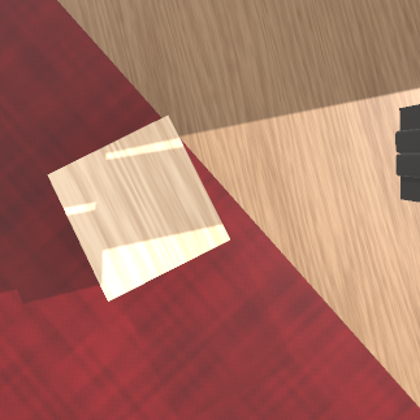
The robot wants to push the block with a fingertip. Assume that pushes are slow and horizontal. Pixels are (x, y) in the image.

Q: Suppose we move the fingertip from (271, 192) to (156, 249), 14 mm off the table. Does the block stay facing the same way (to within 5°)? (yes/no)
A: no
